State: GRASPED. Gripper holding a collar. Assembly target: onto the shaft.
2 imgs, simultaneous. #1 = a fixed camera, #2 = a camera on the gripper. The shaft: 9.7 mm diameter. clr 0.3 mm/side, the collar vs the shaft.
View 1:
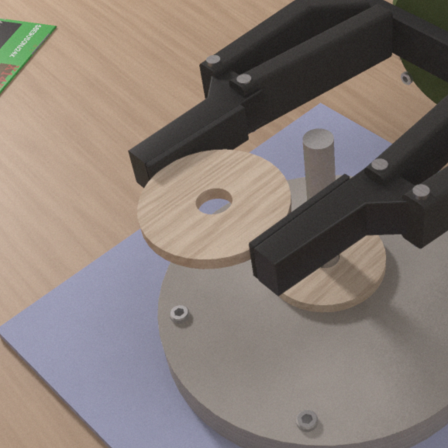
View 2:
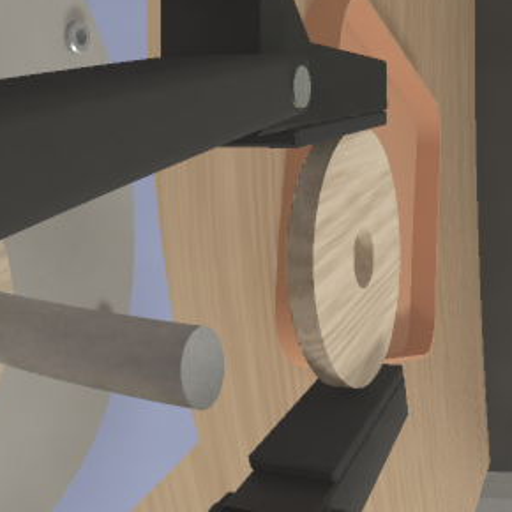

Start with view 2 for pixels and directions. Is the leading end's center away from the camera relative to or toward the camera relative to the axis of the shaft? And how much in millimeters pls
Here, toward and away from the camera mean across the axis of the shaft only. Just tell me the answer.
39.2 mm away
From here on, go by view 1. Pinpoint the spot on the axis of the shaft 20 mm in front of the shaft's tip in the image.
[315, 86]
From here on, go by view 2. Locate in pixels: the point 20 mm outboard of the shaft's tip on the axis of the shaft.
[368, 387]
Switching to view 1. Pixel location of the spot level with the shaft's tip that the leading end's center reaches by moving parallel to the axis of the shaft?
[216, 215]
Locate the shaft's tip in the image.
[318, 138]
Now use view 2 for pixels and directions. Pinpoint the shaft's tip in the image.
[203, 368]
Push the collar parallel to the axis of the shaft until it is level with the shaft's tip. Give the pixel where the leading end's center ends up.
[331, 255]
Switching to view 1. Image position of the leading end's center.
[216, 211]
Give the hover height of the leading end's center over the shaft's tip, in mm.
1.5
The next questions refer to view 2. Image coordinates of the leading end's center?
[340, 256]
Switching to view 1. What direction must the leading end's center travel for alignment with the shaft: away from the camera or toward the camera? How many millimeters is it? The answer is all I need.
27.8 mm away
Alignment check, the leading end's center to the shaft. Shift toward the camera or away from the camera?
away
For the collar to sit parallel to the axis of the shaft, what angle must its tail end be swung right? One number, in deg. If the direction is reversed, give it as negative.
0
